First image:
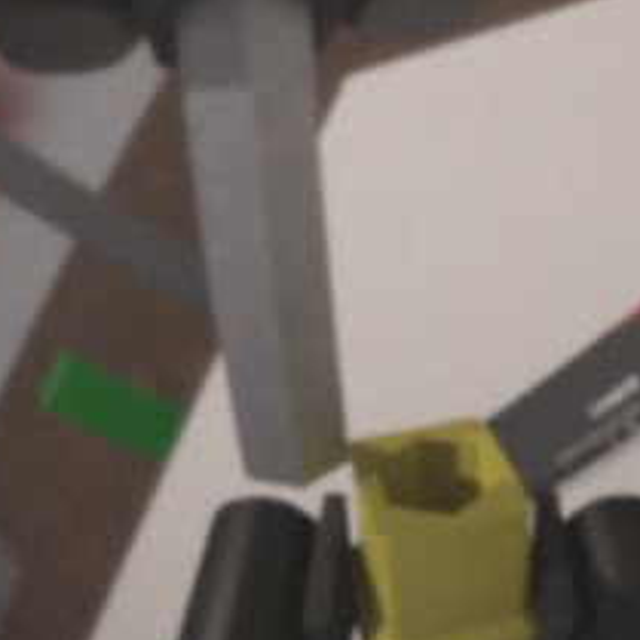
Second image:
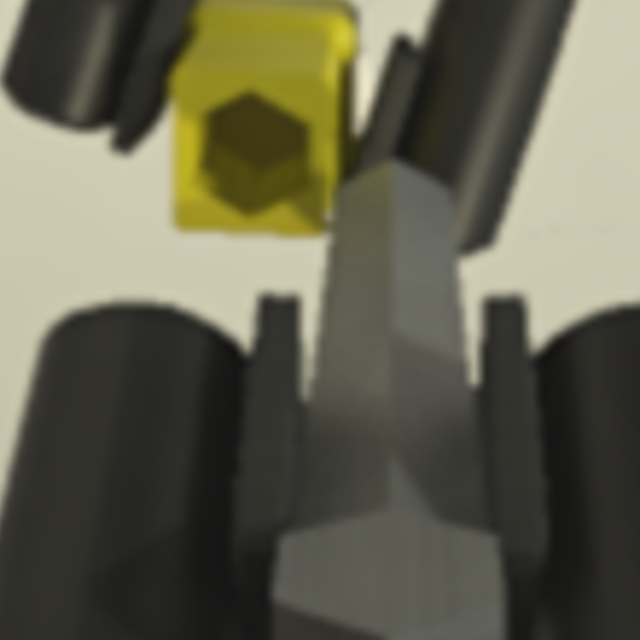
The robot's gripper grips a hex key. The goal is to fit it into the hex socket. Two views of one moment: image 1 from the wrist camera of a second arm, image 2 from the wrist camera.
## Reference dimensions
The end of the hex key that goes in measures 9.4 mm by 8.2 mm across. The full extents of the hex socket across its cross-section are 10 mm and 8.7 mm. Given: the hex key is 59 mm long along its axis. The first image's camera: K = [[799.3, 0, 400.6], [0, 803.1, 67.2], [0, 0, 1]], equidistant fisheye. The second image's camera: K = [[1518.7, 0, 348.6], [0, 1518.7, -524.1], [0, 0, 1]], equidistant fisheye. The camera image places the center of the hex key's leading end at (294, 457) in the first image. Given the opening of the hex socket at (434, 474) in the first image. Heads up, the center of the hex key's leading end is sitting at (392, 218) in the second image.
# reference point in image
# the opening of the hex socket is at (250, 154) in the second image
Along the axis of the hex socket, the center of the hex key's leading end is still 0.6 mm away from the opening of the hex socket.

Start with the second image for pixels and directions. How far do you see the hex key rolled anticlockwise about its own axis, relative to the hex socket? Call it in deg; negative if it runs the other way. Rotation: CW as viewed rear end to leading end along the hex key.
1.4

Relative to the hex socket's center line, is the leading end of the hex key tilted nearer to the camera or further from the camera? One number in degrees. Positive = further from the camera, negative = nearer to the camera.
0.0

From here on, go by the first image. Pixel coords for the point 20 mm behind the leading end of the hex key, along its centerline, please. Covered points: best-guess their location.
(262, 227)

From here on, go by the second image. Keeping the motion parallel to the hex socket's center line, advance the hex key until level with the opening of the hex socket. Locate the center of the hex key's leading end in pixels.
(392, 215)

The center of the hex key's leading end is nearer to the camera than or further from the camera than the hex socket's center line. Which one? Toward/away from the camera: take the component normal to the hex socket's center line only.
Further

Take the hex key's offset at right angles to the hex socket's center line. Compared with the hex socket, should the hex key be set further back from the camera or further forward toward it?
Further forward

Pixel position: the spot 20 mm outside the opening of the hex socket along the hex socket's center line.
(218, 252)

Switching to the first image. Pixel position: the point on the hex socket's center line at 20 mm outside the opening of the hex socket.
(424, 240)

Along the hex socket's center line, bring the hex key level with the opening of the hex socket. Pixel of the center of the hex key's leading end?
(295, 463)

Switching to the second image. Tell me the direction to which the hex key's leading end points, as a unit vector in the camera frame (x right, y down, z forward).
[0.03, 0.14, 0.99]

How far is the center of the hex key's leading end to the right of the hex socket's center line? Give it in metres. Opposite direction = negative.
0.0106

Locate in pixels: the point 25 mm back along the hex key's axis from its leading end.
(391, 363)

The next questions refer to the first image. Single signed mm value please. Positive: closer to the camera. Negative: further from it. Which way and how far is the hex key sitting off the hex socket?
-2.9

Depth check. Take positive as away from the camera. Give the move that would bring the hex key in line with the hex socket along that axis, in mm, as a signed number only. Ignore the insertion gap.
-2.9

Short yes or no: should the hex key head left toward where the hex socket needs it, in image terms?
No

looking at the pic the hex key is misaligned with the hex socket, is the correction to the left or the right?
to the right
